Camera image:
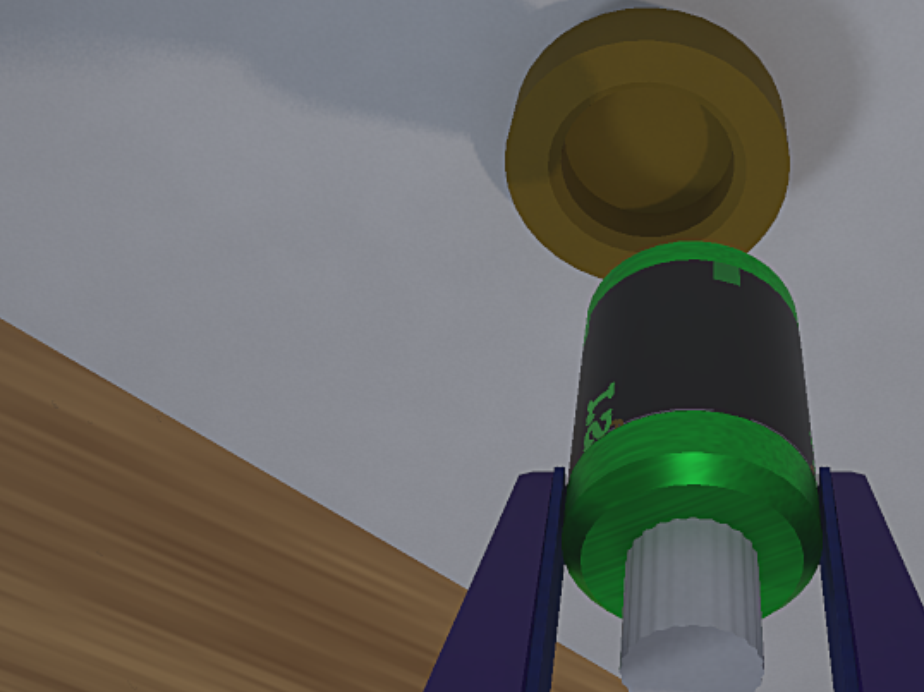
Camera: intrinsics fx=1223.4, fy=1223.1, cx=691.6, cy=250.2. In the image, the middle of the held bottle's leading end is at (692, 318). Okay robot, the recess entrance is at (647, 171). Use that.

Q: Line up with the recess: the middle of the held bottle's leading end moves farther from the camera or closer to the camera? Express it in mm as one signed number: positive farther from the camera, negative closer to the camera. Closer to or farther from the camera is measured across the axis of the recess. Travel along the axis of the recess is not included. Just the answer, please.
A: 4.4
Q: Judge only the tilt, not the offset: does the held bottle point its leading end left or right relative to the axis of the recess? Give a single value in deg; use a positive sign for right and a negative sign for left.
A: 0
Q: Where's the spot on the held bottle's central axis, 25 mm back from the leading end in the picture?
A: (692, 466)
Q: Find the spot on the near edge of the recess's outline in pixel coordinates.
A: (648, 93)
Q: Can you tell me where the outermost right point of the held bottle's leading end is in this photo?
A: (779, 320)
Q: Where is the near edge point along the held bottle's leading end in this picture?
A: (695, 245)
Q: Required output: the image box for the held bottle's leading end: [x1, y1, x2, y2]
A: [605, 246, 779, 384]
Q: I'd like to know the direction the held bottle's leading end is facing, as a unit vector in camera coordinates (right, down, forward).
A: [0.00, -0.57, 0.82]
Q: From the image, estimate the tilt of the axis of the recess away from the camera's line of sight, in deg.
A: 31
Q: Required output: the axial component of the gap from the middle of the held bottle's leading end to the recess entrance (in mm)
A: 41.4
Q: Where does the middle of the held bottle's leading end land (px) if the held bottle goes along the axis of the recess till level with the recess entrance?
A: (692, 147)
